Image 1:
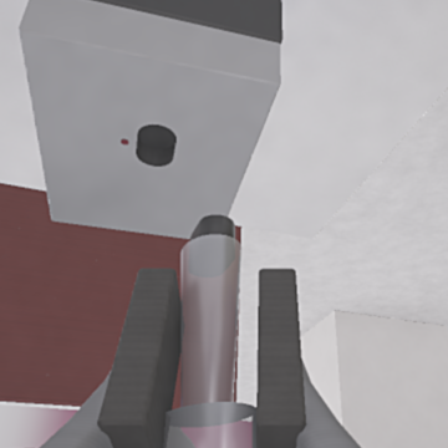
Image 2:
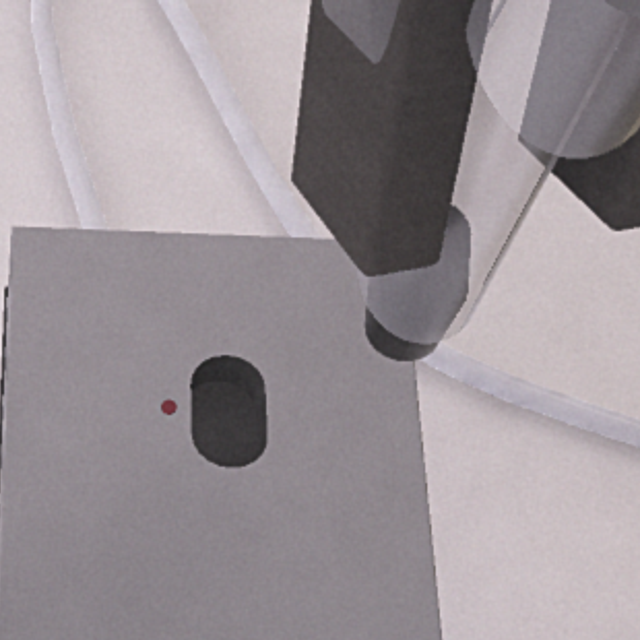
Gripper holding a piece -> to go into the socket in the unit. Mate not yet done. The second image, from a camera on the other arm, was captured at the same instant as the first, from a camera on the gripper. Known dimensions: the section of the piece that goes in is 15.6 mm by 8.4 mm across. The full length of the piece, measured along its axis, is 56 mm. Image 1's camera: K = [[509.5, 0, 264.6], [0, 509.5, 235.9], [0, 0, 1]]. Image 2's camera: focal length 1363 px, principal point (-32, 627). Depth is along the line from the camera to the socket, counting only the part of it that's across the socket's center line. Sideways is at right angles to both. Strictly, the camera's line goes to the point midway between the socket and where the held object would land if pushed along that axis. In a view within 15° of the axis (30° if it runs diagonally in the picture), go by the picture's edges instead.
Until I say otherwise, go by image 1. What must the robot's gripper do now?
Turn the piece 8 degrees counterclockwise, as seen from its tail end. Shift the piece 15.5 mm left and 0.7 mm towards the camera. Then guide it straight in.
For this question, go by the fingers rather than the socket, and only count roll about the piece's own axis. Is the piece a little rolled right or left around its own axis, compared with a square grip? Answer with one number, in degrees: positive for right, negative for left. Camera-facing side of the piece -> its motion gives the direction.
23
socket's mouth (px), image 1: (155, 146)
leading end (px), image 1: (212, 229)
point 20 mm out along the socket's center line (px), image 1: (146, 213)
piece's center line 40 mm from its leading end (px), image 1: (206, 405)
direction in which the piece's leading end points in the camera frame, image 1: [-0.02, -0.88, 0.47]
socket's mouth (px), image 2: (228, 410)
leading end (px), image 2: (402, 305)
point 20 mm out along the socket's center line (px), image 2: (260, 314)
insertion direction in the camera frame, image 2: [0.00, 0.40, 0.92]
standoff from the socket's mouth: 22.1 mm
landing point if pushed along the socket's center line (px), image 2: (350, 412)
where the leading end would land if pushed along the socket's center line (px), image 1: (216, 155)
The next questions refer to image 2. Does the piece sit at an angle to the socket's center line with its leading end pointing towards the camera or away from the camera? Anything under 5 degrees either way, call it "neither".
neither
